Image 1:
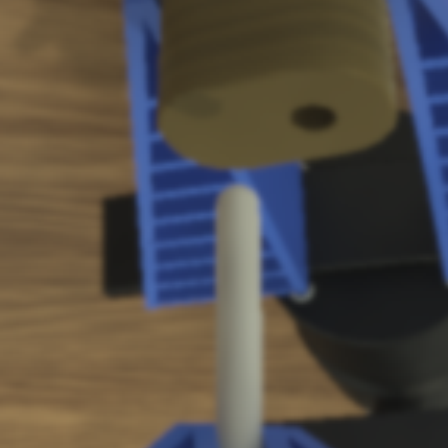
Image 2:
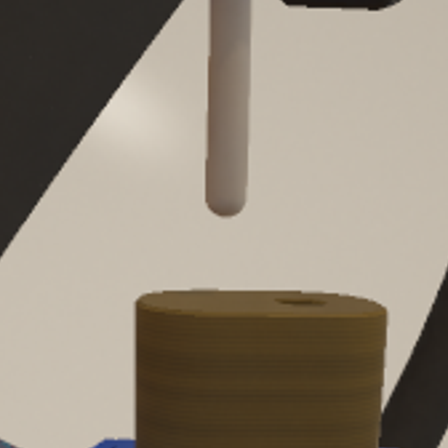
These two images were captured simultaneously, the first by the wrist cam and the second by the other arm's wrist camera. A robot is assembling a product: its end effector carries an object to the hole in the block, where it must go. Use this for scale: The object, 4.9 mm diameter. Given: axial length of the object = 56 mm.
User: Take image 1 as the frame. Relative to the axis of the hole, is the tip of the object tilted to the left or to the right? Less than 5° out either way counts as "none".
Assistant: none
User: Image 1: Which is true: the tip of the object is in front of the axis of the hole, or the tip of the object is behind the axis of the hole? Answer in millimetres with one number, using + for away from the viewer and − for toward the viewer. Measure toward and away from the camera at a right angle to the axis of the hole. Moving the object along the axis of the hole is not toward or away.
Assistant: 0.0
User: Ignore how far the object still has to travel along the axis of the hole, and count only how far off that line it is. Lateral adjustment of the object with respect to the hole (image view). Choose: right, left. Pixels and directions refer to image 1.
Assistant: Right
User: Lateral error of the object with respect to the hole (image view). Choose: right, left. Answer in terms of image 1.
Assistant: Left
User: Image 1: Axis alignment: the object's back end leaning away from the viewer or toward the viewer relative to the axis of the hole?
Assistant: Toward
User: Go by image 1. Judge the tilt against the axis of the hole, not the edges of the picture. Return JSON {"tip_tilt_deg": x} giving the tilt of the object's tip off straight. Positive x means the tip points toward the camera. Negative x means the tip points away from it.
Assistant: {"tip_tilt_deg": -2.2}
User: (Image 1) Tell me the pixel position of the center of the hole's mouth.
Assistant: (312, 119)
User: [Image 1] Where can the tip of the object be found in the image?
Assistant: (237, 188)
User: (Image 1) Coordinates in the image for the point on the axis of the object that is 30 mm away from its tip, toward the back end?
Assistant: (238, 430)
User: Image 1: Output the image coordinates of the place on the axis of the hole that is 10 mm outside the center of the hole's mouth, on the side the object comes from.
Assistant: (315, 191)
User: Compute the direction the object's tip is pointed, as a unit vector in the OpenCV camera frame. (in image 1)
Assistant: [0.05, -0.95, 0.30]
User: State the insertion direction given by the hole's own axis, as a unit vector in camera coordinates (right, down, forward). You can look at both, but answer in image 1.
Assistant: [0.05, -0.96, 0.27]
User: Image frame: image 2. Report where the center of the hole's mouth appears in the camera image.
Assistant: (300, 301)
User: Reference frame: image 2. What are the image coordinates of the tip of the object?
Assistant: (225, 217)
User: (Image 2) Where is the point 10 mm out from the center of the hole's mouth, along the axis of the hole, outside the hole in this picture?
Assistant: (303, 216)
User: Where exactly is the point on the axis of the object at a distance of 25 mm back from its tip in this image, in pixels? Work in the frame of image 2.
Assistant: (230, 10)
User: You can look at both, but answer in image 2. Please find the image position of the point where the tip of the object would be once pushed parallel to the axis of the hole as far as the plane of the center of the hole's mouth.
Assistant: (223, 297)
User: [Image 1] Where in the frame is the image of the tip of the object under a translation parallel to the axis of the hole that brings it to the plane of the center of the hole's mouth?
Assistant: (237, 120)
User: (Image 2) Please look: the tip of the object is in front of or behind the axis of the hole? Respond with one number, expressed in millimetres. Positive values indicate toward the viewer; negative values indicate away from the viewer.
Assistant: -1.2
